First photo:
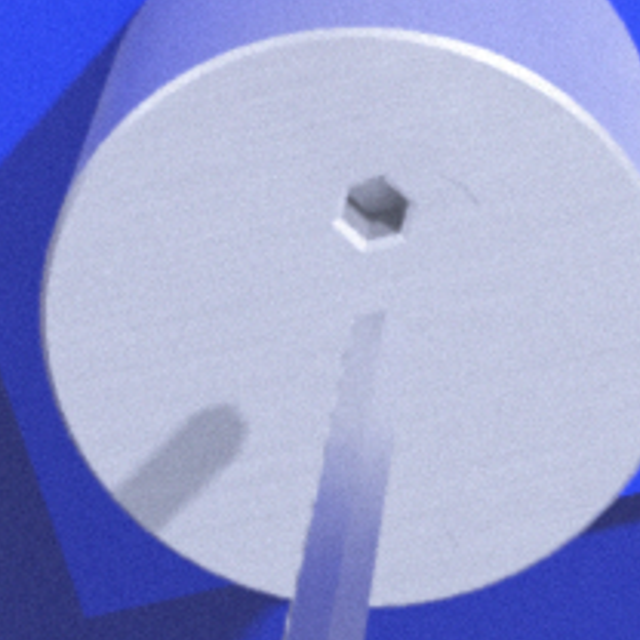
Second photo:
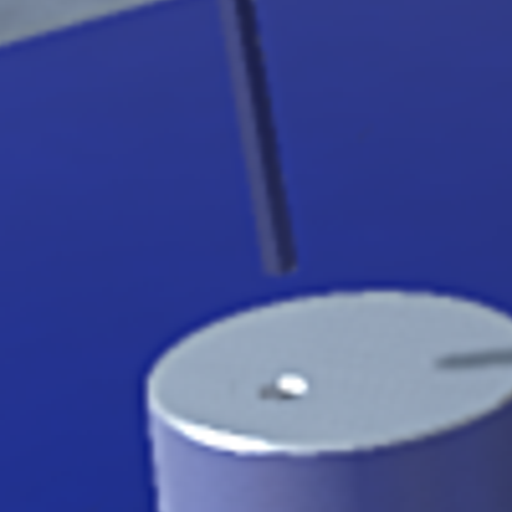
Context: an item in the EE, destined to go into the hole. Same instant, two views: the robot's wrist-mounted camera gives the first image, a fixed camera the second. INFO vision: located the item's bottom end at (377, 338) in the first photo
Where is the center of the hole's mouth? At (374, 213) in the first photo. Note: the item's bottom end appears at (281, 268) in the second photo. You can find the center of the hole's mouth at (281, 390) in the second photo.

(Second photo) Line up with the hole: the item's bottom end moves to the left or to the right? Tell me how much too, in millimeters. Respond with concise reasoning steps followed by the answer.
Tip at (281, 268), hole at (281, 390)
Gap along the axis ≈ 15.7 mm
Pushed straight in, it lands at (291, 381)
Its miss has a component of 11.7 px to the right
Scale that way ≈ 7.79 px/mm
Offset = 11.7 / 7.79 = 1.5 mm
Answer: Left, 1.5 mm

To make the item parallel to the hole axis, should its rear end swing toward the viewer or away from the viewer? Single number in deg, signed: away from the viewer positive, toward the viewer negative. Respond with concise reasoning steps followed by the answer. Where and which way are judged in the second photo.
Tip at (281, 268)
30 mm back along its center line: (245, 56)
If it were straight, that would be at (260, 45)
The difference has a component of 7.2 px toward the viewer
At about 2.49 px/mm, that's 7.2 / 2.49 = 2.9 mm
Its rear end leans asin(2.9 / 30) = 6° that way, so its tip points away from the viewer
Answer: 6

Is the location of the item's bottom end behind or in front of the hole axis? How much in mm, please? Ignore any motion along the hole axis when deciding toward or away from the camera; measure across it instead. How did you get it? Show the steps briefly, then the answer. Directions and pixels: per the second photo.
The second photo: tip at (281, 268), hole at (281, 390)
The first photo: tip at (377, 338), hole at (374, 213)
Let g be the gap along the axis, d the offset away from the second photo's camera, and s the offset to the right in the second photo
s ≈ 1.5 mm
In the second photo it looks 15.4 mm out along the axis: 0.92 g + 0.39 d = 15.4
In the first photo it looks 1.1 mm across the axis (right is positive): 0.8 d - 0.6 s = 1.1
Solving: g = 15.7 mm, d = 2.5 mm
Answer: Behind, 2.5 mm

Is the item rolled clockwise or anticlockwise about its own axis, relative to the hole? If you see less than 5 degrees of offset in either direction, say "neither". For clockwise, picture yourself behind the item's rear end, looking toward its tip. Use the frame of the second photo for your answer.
neither

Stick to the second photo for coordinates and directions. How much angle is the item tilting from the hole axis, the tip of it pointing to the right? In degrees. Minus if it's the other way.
4

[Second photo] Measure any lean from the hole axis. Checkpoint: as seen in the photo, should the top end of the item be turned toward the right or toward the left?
right
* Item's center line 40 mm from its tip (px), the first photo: (333, 584)
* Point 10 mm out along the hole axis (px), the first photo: (369, 269)
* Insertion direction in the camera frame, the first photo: [-0.01, -0.31, 0.95]
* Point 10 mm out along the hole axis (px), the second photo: (274, 317)
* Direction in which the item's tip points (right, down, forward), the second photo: [0.13, 0.93, 0.34]
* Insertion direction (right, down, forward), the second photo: [0.08, 0.97, 0.24]
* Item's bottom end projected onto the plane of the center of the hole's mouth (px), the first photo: (385, 245)

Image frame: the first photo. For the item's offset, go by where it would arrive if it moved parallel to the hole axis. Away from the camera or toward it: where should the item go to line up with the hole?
Toward it

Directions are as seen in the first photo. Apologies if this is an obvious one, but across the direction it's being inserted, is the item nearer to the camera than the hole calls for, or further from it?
further

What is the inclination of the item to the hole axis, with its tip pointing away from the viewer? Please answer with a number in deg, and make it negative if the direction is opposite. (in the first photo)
6

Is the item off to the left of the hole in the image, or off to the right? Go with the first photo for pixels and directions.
It's off to the right.

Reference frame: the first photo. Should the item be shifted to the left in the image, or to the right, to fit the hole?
It should be shifted to the left.
